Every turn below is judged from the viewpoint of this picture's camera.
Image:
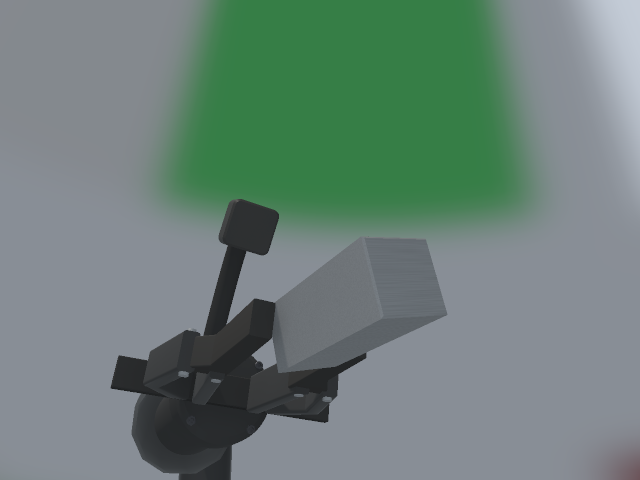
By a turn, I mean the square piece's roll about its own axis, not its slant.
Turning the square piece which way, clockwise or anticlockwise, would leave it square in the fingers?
clockwise
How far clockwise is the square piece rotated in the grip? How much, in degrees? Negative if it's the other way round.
-17
